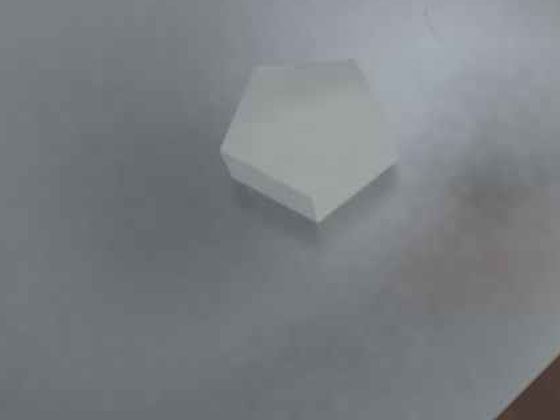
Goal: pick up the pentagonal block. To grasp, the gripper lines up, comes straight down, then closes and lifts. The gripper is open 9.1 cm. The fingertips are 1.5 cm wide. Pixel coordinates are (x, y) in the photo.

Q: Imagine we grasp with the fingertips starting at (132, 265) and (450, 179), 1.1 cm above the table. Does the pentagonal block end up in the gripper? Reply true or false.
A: false
